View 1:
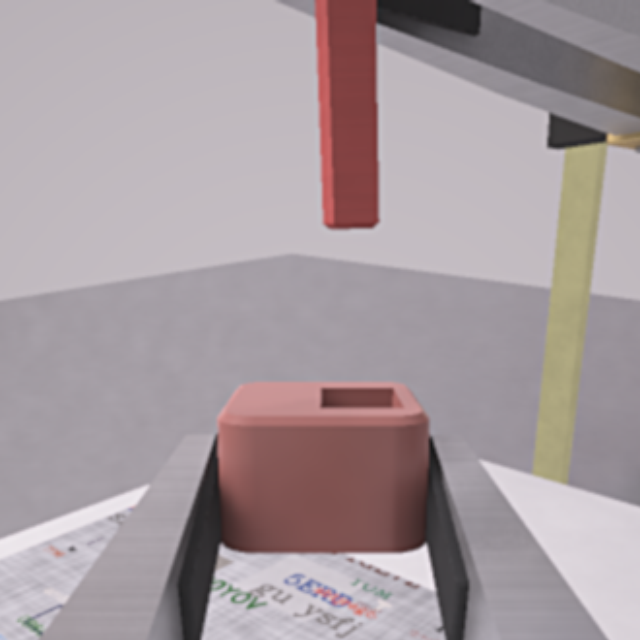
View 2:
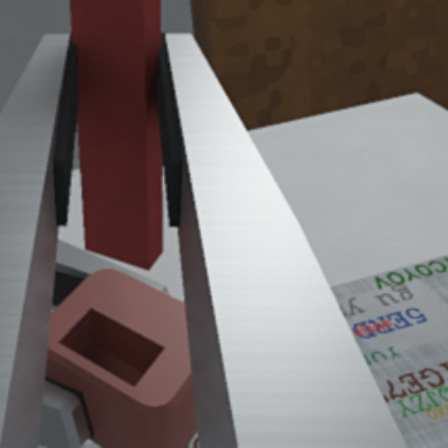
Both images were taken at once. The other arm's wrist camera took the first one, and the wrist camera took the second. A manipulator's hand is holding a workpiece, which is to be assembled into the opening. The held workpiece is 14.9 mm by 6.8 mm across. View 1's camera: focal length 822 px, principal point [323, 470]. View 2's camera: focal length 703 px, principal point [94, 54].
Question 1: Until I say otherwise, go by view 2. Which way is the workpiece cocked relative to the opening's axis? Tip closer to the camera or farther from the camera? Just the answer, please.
Closer
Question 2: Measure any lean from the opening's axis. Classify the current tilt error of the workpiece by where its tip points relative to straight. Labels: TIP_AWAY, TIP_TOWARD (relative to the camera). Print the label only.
TIP_TOWARD
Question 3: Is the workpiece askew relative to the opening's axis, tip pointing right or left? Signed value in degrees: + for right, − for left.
1
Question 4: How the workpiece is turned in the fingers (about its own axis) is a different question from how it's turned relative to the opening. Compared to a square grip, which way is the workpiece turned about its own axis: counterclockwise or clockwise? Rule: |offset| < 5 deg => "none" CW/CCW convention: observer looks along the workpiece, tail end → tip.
Clockwise
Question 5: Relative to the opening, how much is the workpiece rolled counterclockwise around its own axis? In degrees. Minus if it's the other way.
6
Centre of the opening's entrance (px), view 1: [359, 397]
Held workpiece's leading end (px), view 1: [349, 228]
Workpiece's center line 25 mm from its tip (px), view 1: [345, 52]
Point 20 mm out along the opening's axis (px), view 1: [361, 270]
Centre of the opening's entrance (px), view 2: [111, 345]
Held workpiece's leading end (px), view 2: [124, 253]
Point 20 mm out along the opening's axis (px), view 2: [109, 276]
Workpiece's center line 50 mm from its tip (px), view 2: [115, 27]
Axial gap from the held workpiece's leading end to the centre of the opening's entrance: 26.3 mm
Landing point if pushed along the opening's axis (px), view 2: [125, 345]
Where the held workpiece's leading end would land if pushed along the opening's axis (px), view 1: [348, 394]
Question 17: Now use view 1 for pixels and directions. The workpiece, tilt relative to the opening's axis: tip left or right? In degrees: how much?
Right, 2 deg
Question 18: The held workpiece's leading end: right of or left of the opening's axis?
Left
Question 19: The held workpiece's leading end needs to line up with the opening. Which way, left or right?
Right
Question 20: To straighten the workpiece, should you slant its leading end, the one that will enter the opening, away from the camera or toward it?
toward
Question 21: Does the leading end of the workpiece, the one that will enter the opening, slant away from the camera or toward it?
away
